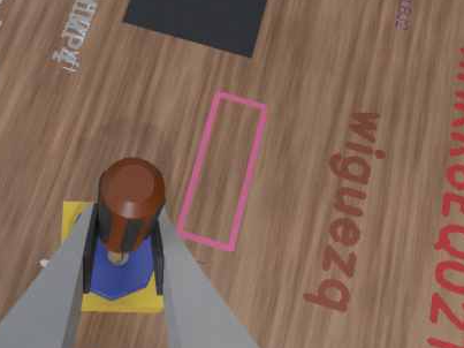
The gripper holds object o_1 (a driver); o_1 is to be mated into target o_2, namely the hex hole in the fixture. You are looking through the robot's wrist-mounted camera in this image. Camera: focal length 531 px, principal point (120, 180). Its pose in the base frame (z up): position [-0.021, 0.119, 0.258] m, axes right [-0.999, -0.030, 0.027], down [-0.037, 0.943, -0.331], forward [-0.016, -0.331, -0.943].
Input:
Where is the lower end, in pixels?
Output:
(114, 256)
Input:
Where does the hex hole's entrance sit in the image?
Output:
(118, 255)
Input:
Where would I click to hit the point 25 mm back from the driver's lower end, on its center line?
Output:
(118, 243)
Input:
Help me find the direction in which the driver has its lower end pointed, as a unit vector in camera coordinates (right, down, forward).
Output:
[-0.06, 0.33, 0.94]
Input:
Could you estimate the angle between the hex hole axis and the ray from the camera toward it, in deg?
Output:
11
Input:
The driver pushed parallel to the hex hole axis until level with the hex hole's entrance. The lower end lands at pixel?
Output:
(114, 260)
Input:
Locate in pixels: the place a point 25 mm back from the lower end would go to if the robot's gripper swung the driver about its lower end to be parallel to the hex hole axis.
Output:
(116, 243)
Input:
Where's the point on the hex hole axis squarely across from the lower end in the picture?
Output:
(118, 252)
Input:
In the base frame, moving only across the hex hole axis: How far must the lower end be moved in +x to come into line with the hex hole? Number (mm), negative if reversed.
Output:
-1.4
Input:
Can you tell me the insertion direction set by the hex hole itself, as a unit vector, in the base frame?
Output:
[0.00, 0.00, -1.00]
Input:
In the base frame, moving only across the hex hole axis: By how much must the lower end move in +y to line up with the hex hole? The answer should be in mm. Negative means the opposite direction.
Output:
-2.1
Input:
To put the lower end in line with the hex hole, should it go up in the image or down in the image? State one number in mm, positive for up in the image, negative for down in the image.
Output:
+2.0
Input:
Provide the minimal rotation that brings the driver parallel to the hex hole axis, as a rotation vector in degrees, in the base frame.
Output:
[0, 2, 0]
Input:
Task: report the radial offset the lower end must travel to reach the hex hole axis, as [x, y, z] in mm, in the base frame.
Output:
[-1.4, -2.1, 0.0]
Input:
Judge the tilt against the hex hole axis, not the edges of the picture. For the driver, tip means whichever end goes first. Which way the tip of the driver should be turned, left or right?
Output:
It should be turned to the right.
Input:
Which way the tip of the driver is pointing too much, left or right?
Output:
It points too much to the left.
